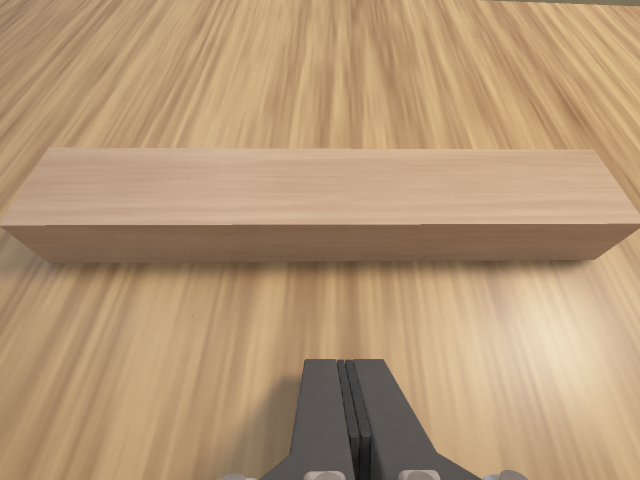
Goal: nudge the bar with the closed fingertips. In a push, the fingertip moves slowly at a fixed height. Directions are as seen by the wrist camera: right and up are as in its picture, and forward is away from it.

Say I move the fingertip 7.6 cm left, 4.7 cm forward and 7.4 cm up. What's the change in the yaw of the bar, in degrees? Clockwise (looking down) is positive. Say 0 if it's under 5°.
21
